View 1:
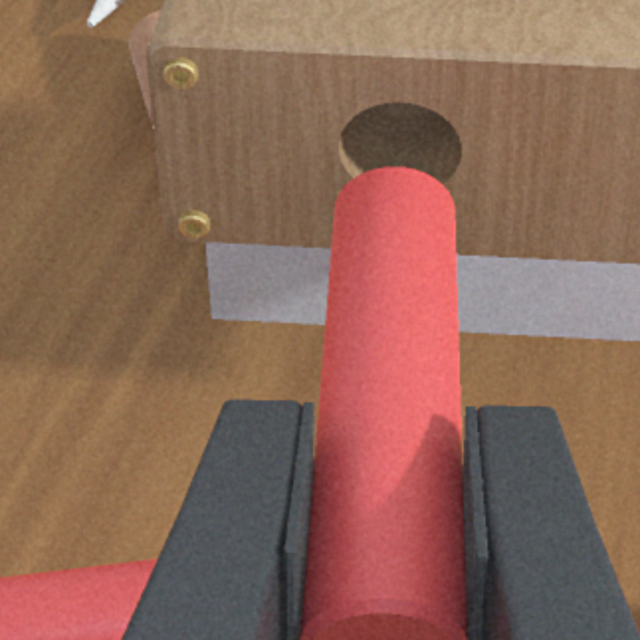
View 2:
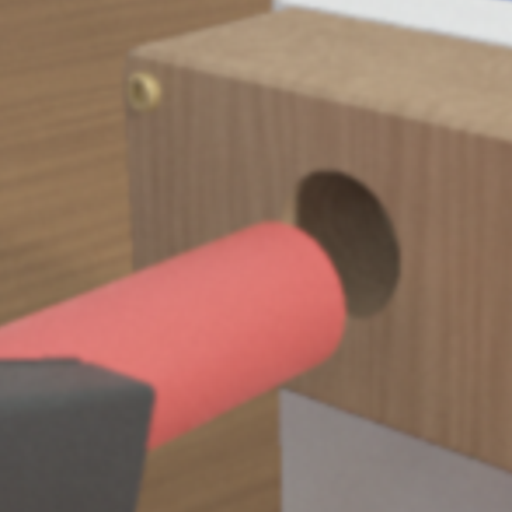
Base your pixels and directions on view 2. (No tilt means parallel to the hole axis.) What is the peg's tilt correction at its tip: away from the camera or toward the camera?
The tip needs 2° toward the camera.

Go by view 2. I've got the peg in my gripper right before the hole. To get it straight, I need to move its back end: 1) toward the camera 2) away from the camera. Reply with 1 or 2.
2

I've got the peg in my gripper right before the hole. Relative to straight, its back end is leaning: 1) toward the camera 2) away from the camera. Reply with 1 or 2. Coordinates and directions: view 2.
1

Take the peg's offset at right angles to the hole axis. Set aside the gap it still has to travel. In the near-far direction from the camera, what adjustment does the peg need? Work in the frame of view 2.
Move it nearer the camera.

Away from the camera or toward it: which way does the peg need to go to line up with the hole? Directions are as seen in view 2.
toward

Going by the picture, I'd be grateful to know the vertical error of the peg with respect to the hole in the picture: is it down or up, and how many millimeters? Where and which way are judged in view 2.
Down, 2.9 mm
